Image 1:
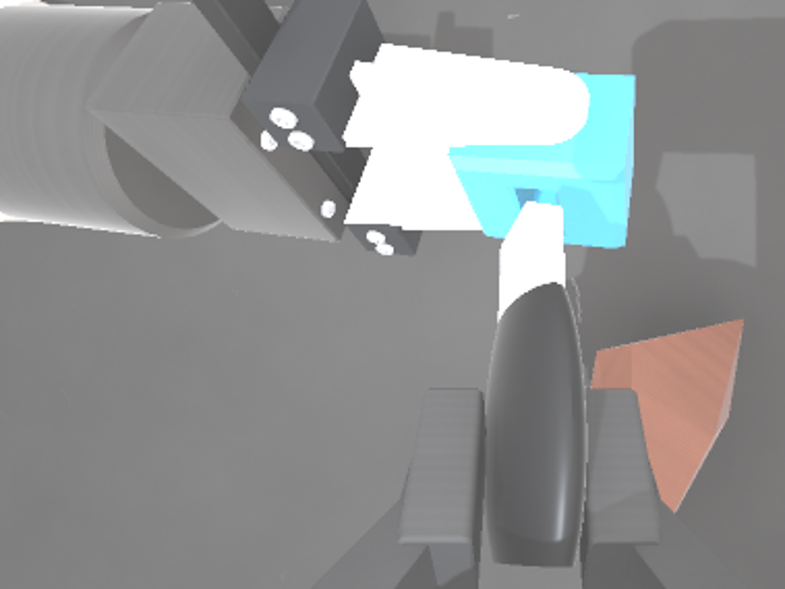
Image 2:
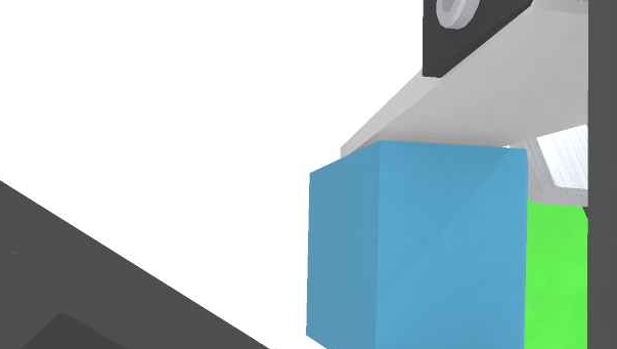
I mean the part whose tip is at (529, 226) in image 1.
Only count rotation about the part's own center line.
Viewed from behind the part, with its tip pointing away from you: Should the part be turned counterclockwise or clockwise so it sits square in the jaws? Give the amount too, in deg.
17 degrees counterclockwise

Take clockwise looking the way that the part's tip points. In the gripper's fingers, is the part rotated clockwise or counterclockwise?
clockwise

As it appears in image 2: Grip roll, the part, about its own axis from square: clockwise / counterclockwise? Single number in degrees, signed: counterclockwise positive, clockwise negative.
17
